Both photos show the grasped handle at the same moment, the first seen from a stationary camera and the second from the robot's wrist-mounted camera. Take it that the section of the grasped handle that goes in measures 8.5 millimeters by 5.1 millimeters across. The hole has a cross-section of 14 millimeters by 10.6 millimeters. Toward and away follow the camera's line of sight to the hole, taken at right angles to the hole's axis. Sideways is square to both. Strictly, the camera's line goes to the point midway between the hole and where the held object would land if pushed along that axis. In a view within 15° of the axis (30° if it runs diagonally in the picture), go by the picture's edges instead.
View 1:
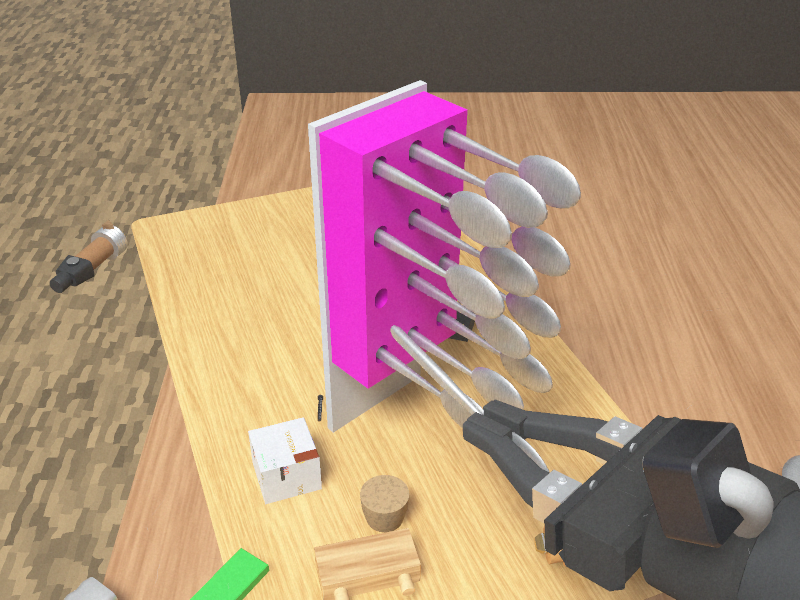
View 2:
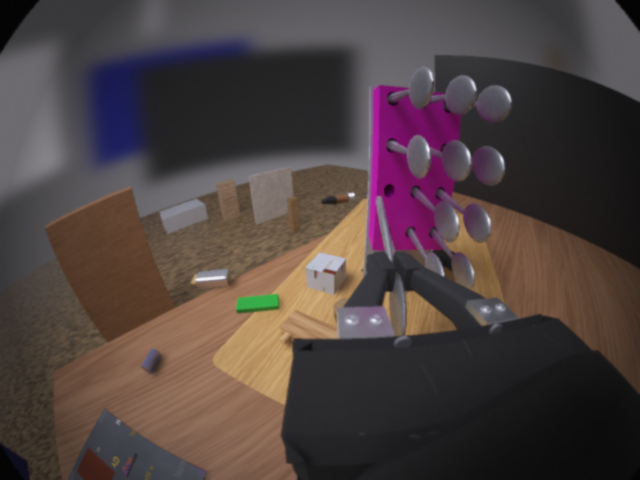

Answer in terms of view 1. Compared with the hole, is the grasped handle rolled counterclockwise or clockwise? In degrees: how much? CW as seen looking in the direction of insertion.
Can't tell exactly from this view: probably between 26.0° clockwise and 3.0° counterclockwise. A closer look or another angle would help.

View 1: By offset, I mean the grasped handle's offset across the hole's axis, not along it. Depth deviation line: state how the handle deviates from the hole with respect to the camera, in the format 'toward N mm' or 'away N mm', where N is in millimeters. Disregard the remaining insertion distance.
toward 10.3 mm

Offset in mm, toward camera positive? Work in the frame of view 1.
10.3 mm

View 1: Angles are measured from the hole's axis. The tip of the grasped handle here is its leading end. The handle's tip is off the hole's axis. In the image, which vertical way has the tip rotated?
Up

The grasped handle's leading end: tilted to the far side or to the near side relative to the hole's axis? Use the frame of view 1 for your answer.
Near side

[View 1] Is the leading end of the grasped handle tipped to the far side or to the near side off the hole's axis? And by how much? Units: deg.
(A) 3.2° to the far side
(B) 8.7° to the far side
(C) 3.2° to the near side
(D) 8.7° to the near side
D

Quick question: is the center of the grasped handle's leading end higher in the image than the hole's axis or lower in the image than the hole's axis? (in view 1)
Lower

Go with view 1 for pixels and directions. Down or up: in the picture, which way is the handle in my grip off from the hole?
down

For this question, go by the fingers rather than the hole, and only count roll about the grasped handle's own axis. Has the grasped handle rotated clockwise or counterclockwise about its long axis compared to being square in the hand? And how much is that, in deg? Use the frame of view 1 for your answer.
Hard to tell from this view: somewhere between 9.0° clockwise and 20.0° counterclockwise. I'd look again from closer, or from another side.

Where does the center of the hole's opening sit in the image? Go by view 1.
(381, 298)

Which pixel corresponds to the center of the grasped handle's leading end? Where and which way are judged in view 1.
(392, 328)

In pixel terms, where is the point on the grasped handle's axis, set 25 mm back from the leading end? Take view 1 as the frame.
(420, 356)

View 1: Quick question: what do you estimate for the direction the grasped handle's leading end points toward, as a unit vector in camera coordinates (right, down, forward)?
[-0.64, -0.63, 0.44]

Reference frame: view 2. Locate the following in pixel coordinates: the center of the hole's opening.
(389, 190)

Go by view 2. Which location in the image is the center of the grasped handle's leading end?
(378, 198)

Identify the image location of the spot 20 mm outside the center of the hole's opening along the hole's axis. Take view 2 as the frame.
(393, 197)

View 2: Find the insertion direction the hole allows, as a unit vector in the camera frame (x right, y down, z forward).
[0.03, -0.50, 0.87]

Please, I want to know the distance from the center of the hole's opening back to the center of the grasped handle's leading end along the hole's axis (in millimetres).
26.1

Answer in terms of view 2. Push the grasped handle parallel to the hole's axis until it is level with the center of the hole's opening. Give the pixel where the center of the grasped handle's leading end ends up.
(374, 190)

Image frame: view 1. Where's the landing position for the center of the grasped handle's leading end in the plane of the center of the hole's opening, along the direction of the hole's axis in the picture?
(362, 308)

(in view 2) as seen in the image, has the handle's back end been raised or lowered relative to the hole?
it's been lowered.

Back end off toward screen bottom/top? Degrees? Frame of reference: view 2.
Toward screen bottom, 13.5°
